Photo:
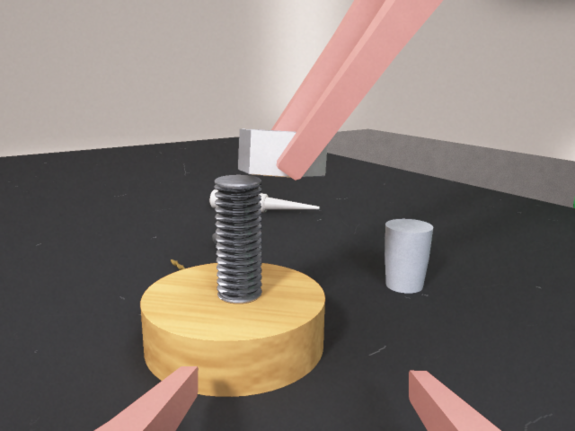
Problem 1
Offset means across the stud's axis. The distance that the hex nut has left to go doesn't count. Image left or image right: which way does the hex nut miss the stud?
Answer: Image right
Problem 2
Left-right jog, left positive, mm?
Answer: 18 mm
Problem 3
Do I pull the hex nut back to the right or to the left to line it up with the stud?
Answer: left
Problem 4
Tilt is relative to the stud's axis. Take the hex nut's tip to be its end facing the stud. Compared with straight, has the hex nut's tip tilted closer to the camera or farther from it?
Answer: Closer to the camera.
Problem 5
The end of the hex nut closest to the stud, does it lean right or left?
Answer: It leans left.
